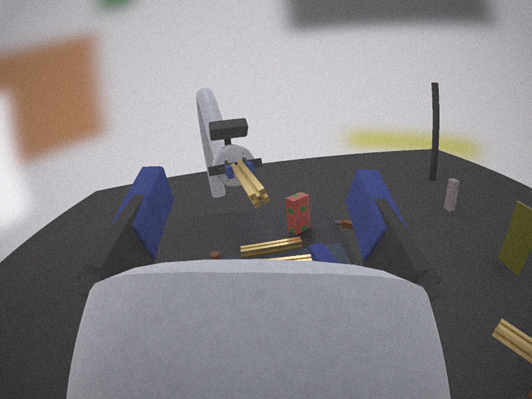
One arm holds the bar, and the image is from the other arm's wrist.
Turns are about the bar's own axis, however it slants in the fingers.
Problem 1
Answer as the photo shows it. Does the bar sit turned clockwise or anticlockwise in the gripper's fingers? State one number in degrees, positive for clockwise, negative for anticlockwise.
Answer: -19
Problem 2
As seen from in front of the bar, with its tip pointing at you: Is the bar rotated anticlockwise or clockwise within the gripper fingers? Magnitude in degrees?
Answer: 19° anticlockwise
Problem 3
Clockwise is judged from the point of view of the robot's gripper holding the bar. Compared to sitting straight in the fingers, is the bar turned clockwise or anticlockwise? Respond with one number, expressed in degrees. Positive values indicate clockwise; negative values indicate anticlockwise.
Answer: 19
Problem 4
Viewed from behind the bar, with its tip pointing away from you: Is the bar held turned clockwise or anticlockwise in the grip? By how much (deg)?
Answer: 19° clockwise
